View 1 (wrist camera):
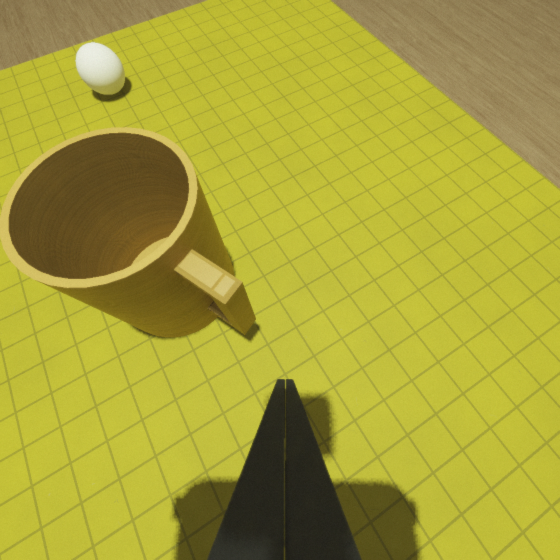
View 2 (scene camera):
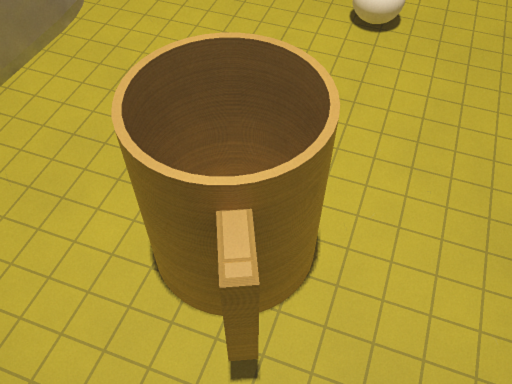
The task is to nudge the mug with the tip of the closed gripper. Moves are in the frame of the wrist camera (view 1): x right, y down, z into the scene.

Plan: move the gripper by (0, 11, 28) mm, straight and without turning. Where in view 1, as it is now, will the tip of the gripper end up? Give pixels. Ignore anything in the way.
(285, 386)

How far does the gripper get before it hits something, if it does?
All the way
